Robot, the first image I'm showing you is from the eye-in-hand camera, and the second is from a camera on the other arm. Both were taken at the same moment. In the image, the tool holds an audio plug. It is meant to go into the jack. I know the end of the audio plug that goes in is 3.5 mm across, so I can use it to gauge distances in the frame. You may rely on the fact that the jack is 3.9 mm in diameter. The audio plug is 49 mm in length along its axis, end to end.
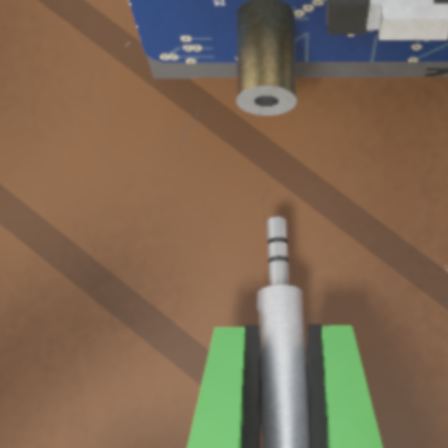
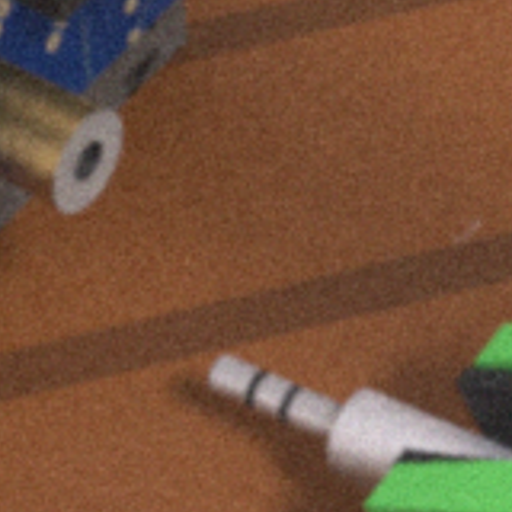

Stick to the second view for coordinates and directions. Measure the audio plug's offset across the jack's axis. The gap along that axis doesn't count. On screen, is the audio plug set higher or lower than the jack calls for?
lower
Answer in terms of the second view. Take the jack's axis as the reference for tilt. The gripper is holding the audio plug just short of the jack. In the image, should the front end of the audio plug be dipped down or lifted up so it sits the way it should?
up
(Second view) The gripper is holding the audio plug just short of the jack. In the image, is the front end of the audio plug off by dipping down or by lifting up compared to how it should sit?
down
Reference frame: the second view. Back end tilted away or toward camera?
toward
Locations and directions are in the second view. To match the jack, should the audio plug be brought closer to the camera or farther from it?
Closer
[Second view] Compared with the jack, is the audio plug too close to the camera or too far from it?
Too far
